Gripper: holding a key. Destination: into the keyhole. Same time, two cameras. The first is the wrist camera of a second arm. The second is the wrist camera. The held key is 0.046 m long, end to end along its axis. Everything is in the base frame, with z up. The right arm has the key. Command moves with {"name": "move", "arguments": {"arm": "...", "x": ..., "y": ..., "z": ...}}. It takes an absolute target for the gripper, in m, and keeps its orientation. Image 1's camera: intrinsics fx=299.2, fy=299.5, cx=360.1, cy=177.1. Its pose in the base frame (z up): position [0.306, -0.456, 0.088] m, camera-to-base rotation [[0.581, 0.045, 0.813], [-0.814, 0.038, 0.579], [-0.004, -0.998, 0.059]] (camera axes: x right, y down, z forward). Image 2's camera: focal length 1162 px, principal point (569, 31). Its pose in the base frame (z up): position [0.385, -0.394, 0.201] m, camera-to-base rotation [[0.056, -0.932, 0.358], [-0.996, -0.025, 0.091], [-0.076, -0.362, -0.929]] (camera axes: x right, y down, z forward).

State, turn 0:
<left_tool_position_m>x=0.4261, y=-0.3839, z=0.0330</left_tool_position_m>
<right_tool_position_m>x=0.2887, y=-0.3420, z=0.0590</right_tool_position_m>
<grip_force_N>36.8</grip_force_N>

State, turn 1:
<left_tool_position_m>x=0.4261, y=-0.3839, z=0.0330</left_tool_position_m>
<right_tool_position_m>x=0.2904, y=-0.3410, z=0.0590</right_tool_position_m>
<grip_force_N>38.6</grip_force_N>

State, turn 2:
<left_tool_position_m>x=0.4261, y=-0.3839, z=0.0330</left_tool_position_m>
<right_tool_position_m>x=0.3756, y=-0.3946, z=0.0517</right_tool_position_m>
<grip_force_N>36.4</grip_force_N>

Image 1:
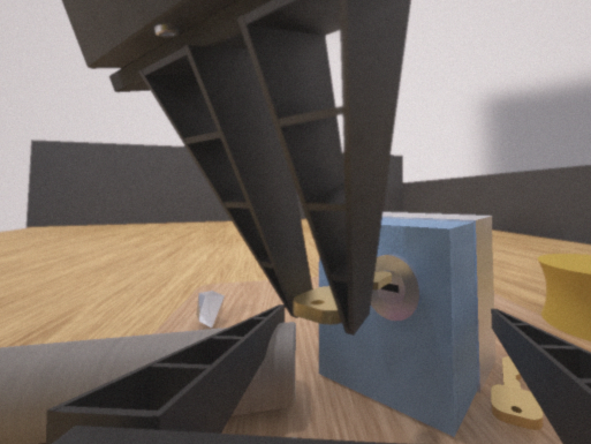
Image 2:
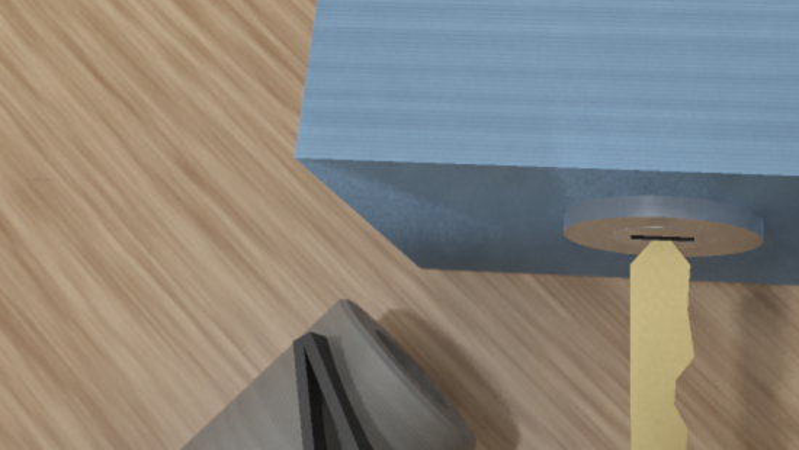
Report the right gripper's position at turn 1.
x=0.2904, y=-0.3410, z=0.0590

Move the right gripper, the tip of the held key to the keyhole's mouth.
{"name": "move", "arguments": {"arm": "right", "x": 0.3772, "y": -0.3947, "z": 0.0465}}
